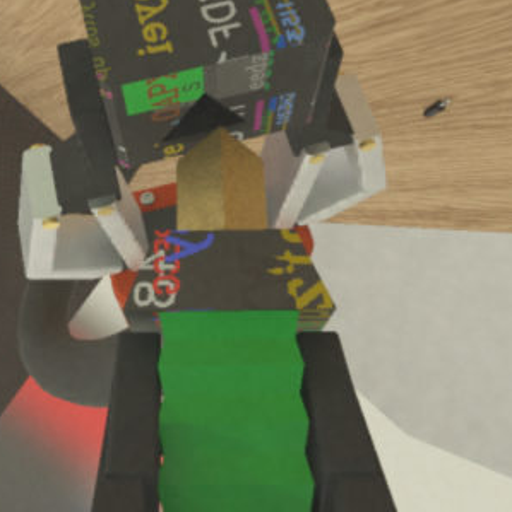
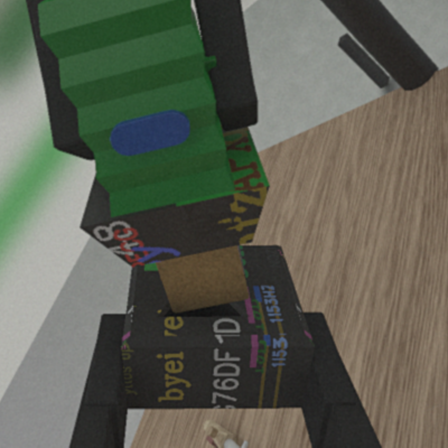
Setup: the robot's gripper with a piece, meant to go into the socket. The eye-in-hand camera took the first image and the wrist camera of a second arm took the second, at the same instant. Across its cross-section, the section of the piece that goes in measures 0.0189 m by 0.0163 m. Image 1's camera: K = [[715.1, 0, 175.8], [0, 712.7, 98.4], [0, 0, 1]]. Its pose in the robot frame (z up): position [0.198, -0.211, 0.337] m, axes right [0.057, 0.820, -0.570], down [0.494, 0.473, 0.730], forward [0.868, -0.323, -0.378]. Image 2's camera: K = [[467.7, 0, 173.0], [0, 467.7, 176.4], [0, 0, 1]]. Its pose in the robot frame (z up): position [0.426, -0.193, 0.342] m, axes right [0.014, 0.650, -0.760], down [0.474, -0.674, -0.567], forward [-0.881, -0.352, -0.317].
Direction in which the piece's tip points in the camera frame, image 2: [0.25, 0.85, 0.47]
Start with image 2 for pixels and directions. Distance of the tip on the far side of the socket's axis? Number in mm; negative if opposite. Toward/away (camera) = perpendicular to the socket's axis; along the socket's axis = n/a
-3
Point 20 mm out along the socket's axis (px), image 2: (202, 235)
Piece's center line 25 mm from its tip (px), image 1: (224, 263)
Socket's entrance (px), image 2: (201, 297)
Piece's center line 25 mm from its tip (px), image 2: (186, 210)
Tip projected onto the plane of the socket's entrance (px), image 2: (209, 306)
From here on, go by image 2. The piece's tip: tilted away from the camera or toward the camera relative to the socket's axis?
Away
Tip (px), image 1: (219, 148)
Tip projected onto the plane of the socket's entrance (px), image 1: (213, 128)
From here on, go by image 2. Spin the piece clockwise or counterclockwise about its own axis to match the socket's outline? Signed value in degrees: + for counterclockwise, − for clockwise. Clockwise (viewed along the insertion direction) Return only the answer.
0
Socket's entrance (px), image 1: (205, 123)
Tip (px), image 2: (209, 291)
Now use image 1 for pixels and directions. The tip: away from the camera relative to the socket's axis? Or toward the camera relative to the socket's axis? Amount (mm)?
3 mm away
